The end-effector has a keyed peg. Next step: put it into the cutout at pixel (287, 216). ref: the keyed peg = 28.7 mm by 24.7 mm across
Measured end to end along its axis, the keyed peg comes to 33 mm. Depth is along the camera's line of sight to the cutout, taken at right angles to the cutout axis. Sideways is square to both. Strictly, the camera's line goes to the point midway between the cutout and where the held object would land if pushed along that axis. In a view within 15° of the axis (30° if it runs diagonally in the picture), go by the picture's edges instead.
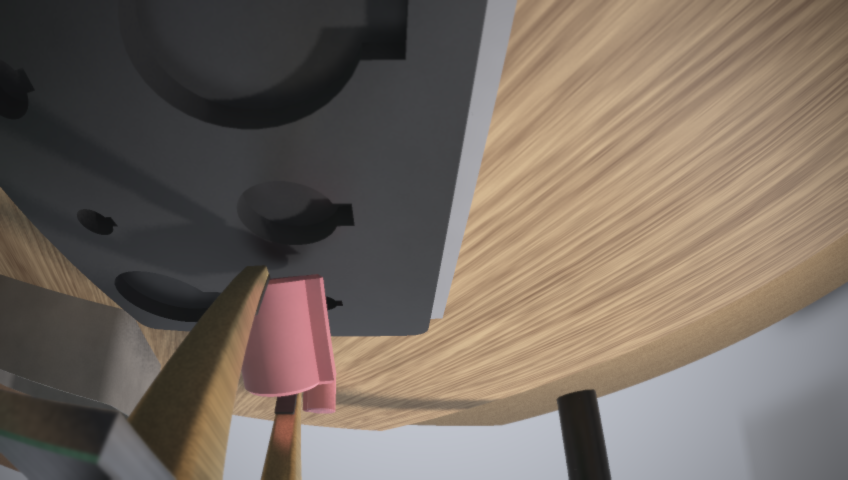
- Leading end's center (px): (268,279)
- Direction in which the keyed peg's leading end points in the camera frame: [-0.12, -0.99, 0.04]
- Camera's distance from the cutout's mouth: 11.0 cm
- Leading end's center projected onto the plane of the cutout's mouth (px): (272,254)
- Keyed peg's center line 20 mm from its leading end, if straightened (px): (260,342)
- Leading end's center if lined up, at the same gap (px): (282,243)
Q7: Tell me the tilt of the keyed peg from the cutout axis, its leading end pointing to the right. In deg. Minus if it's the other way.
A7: -15.3
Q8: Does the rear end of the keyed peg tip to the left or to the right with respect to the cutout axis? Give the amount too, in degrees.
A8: 15.3 degrees right
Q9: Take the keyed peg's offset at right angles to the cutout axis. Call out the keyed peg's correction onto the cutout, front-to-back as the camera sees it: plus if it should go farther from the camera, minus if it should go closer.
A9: -21.3 mm
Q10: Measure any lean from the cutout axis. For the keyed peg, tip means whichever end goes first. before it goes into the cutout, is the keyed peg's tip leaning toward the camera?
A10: yes
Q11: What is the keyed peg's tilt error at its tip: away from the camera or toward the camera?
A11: The tip is off by 28.1° toward the camera.
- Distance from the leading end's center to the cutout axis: 21.4 mm
